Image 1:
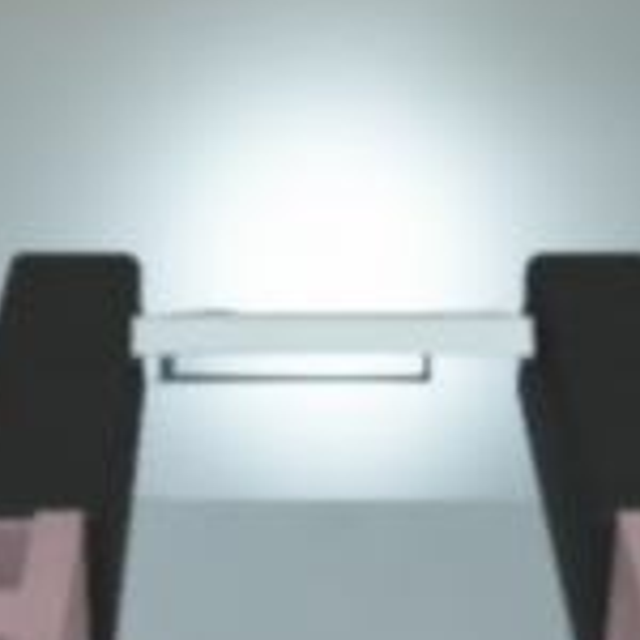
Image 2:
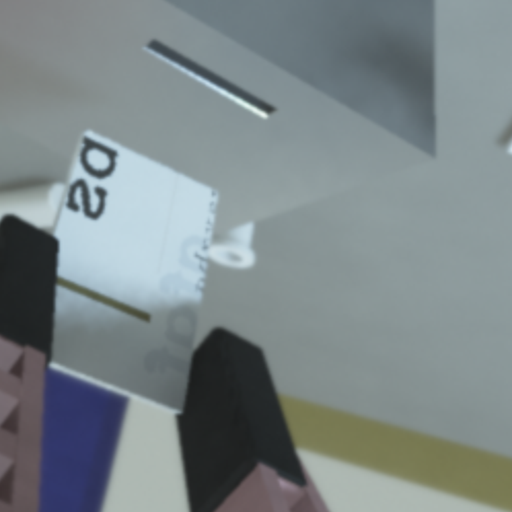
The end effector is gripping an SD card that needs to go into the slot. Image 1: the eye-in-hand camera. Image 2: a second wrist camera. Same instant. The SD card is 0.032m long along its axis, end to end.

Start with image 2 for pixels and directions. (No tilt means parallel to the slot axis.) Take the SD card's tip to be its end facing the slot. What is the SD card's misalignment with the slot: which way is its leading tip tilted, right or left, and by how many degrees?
Left, 2 degrees
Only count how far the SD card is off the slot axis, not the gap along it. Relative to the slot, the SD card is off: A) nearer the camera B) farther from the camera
B
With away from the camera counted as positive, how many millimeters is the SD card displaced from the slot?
1.5 mm
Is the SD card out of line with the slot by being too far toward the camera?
No
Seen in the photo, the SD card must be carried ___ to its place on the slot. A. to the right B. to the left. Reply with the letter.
A
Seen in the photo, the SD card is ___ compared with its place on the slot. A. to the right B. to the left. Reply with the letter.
B
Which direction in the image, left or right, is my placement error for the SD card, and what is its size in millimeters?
Left, 6.1 mm
